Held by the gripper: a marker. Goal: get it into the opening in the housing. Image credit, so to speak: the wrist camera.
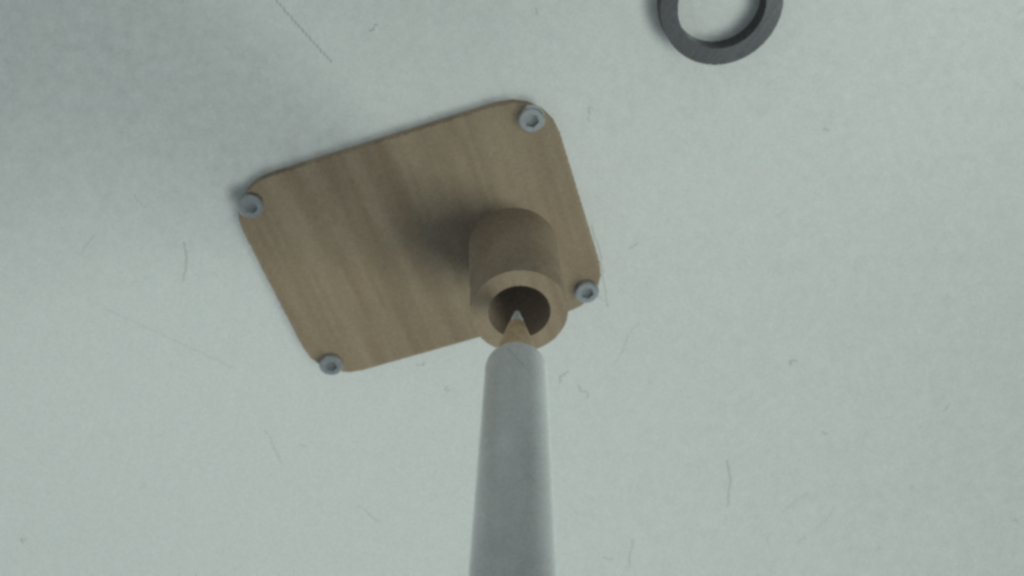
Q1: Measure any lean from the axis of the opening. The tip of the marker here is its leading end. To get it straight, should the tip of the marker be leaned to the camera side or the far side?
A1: Lean it 11° to the camera side.
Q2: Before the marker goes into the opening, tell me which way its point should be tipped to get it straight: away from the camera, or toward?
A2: Toward
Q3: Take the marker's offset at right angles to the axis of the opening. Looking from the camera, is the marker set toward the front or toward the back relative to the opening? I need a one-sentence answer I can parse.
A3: It is set toward the front.
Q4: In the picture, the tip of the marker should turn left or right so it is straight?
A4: left
